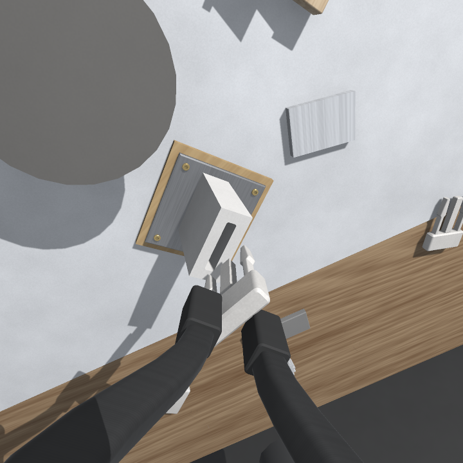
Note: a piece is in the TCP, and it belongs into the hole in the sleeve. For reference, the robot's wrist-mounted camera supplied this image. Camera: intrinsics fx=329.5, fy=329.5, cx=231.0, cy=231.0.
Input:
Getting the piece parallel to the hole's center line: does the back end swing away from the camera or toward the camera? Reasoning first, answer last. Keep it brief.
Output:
Tip at x=228, y=264
30 mm back along its center line: x=229, y=299
If it were straight, that would be at x=247, y=310
The difference has a component of 14.6 px toward the camera
At about 1.99 px/mm, that's 14.6 / 1.99 = 7.3 mm
Its back end leans asin(7.3 / 30) = 14° that way, so its tip points away from the camera
=> Away
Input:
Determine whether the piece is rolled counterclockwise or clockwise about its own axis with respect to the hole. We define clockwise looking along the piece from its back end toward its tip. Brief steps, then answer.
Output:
Across its tip, its midline runs from x=209, y=281 to x=247, y=247
Matched to the hole, that would run from x=217, y=286 to x=238, y=242
So it's rolled about 23° clockwise
=> Clockwise
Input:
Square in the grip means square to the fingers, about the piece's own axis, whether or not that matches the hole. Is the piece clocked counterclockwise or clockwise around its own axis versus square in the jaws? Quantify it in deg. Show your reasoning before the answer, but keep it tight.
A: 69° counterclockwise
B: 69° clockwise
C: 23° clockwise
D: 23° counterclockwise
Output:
Across its tip, its midline runs from x=209, y=281 to x=247, y=247
Square in the fingers, that would run from x=217, y=286 to x=238, y=242
So it's rolled about 23° clockwise
=> C
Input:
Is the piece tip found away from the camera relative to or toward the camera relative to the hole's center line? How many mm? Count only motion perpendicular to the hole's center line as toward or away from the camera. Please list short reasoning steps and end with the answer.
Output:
Tip at x=228, y=264, hole at x=220, y=247
Gap along the axis ≈ 10.8 mm
Pushed straight in, it lands at x=222, y=251
Its miss has a component of 4.8 px away from the camera
Scale that way ≈ 1.74 px/mm
Offset = 4.8 / 1.74 = 2.8 mm
=> Away, 2.8 mm
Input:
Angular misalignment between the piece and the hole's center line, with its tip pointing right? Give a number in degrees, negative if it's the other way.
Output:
9
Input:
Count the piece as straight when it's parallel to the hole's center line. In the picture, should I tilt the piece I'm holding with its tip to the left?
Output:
Yes
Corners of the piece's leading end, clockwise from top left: x=205, y=278, x=244, y=244, x=250, y=250, x=212, y=284
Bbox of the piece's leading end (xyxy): [205, 244, 250, 284]
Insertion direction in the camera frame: [-0.25, -0.48, 0.84]
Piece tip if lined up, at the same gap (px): x=225, y=260
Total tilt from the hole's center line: 17°
